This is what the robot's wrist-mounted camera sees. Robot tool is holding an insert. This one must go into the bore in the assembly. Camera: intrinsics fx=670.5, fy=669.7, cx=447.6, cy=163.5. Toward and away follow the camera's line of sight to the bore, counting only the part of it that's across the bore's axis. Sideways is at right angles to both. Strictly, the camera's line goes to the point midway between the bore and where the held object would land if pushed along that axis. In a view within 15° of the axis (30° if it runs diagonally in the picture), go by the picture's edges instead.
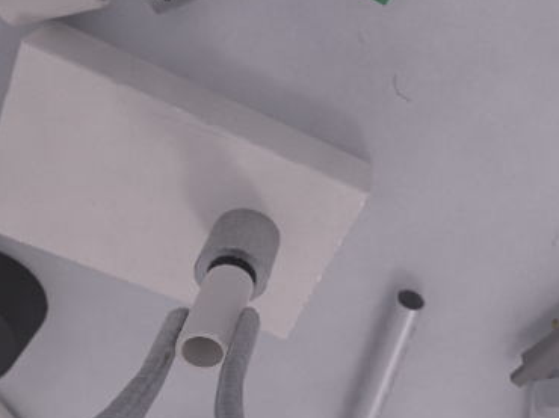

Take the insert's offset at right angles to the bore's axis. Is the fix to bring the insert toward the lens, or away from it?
Away from the lens, 2.5 mm.
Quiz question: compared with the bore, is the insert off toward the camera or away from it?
Toward it
